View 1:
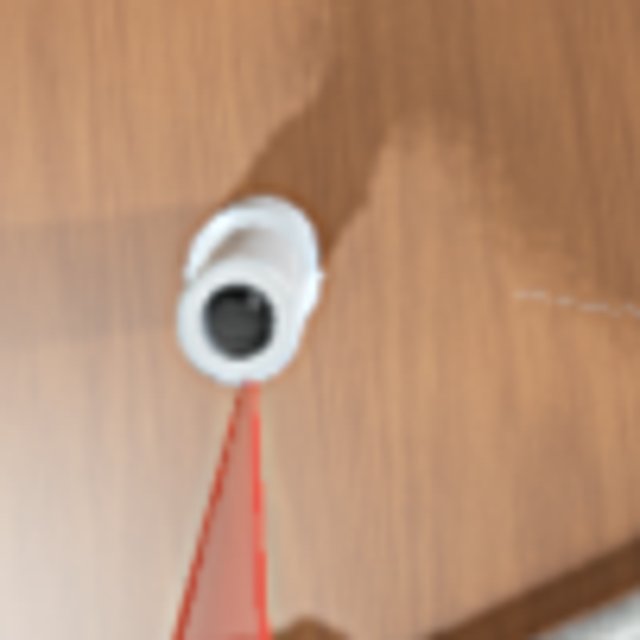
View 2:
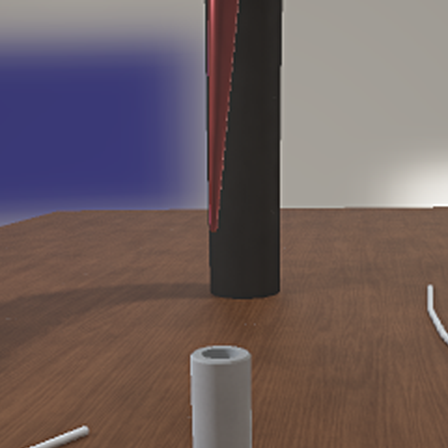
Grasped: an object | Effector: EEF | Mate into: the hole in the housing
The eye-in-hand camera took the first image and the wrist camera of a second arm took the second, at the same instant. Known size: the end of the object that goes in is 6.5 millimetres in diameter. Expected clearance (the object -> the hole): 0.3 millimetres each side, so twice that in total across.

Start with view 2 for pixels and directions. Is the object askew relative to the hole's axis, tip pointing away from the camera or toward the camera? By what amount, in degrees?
toward, 12 deg
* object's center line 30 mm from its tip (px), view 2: [220, 63]
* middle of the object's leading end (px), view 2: [213, 230]
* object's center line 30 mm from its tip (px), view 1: [229, 557]
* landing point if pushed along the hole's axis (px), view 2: [215, 349]
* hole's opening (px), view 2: [220, 353]
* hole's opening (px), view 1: [238, 321]
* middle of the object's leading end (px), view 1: [248, 385]
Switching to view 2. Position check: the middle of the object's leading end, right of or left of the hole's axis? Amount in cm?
left, 0.1 cm
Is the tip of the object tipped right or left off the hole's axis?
left
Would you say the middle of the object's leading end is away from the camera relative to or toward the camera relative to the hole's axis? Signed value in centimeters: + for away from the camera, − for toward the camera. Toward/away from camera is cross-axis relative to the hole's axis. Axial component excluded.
0.3
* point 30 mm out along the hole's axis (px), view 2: [216, 188]
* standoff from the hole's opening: 2.2 cm
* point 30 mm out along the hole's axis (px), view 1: [224, 363]
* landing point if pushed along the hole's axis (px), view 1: [255, 351]
